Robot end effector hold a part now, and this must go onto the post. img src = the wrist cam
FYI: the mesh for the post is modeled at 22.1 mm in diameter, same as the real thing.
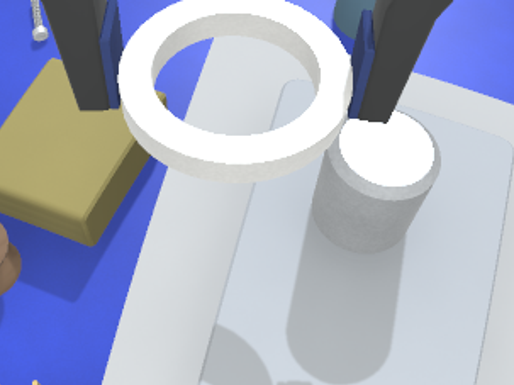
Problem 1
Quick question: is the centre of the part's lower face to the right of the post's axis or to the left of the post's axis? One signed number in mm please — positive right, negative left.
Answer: -28.4

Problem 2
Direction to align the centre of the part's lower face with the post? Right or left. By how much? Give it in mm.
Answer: 28.4 mm right

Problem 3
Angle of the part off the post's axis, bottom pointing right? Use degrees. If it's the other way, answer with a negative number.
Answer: -1

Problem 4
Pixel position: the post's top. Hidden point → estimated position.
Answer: [387, 146]

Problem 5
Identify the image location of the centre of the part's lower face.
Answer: [234, 92]

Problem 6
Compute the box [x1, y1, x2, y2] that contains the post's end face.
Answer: [339, 109, 433, 186]

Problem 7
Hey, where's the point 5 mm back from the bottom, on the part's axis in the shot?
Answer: [235, 76]

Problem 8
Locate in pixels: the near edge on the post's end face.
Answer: [380, 184]

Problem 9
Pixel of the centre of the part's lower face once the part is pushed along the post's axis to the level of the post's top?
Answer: [232, 134]

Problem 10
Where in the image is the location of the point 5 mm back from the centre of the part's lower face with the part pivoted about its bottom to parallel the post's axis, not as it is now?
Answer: [235, 76]
